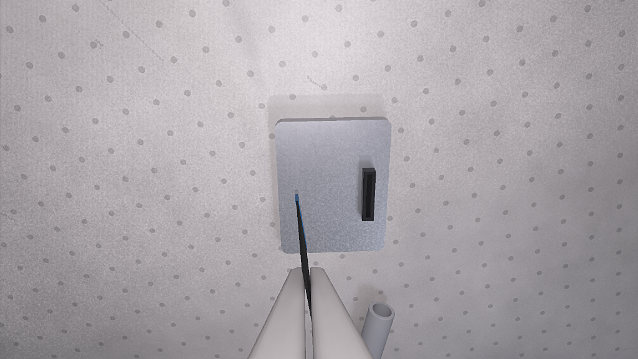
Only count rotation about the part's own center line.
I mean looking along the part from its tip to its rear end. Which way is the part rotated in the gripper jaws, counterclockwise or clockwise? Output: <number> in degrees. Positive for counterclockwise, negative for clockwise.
-7
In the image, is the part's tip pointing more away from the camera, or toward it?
away
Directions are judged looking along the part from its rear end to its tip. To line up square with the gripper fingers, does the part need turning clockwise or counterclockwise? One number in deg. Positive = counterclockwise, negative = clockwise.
-7
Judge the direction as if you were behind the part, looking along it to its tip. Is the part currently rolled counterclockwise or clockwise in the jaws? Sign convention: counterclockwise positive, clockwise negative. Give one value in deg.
7
